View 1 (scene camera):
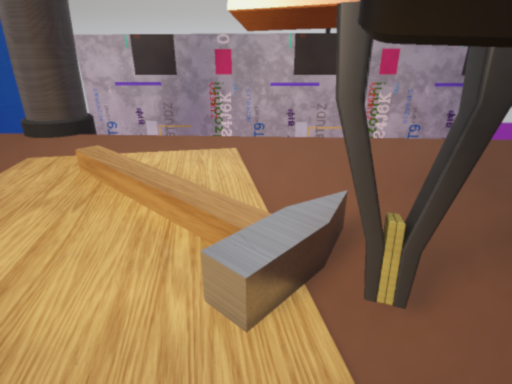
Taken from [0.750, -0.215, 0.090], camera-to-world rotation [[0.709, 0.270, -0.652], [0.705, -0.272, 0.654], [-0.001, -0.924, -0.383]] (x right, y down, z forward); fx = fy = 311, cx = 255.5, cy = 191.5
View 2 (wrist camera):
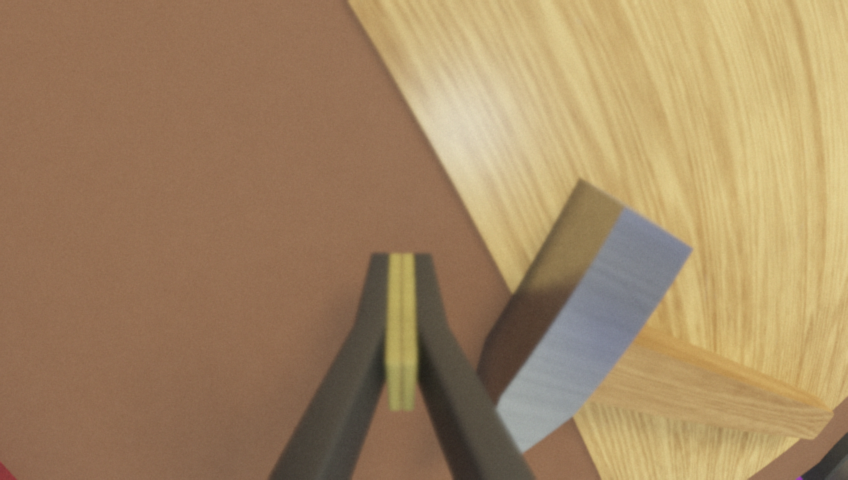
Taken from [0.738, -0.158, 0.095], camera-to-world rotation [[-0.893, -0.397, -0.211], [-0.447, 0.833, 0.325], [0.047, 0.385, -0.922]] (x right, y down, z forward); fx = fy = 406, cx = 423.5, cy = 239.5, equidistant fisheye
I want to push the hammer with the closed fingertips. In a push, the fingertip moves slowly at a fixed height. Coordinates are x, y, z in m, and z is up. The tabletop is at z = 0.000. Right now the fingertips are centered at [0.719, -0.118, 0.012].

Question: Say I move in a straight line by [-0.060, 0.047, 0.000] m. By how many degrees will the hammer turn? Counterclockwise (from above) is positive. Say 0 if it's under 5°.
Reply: 20
